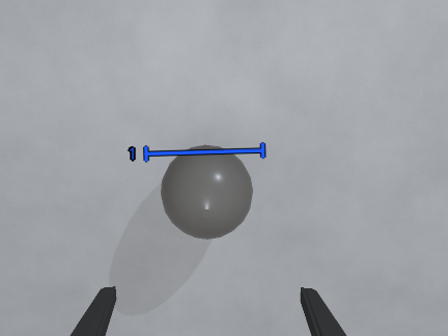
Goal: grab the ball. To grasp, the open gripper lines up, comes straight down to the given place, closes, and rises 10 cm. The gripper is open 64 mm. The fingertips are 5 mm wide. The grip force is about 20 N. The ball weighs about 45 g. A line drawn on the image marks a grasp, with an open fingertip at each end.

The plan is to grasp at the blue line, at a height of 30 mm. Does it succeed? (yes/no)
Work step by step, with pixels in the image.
Open fingertips: [146, 153] and [262, 150]
Way in: clear.
The fingers overlap it by 10 mm from their tips.
They meet a corner or a slope.
That's too steep for friction to hold.
Answer: no
